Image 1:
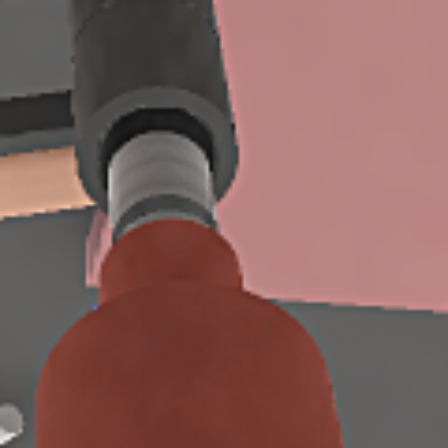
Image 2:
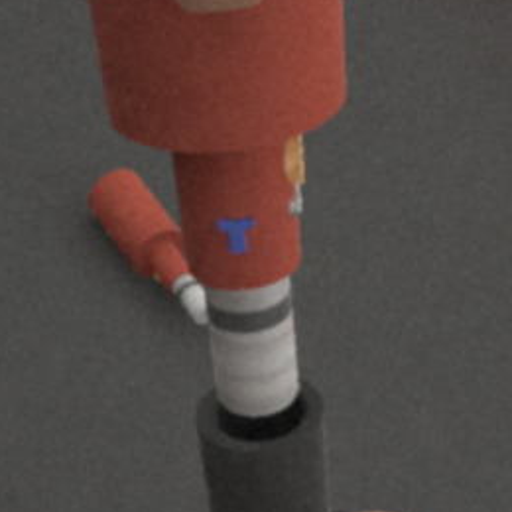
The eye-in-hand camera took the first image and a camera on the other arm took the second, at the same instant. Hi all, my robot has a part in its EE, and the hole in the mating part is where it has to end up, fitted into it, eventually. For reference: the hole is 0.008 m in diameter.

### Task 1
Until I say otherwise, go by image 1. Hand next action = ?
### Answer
It's lined up and straight, so slide it straight in.

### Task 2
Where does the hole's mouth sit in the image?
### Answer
[157, 159]

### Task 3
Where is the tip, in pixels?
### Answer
[158, 174]

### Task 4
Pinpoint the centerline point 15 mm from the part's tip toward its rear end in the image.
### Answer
[171, 294]

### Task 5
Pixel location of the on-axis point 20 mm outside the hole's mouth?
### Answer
[174, 321]

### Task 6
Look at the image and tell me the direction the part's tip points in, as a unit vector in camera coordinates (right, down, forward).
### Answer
[-0.05, -0.54, 0.84]

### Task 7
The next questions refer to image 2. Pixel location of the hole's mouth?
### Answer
[259, 410]

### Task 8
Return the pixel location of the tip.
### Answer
[258, 392]

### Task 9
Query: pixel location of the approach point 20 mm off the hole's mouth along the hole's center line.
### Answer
[237, 207]

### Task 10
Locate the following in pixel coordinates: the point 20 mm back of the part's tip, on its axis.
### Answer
[235, 183]

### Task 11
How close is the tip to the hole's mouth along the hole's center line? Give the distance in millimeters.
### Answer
2.0 mm

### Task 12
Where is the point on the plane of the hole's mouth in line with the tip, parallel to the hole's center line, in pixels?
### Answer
[260, 410]

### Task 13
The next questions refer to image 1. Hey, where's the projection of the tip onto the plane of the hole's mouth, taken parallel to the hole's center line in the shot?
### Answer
[157, 159]
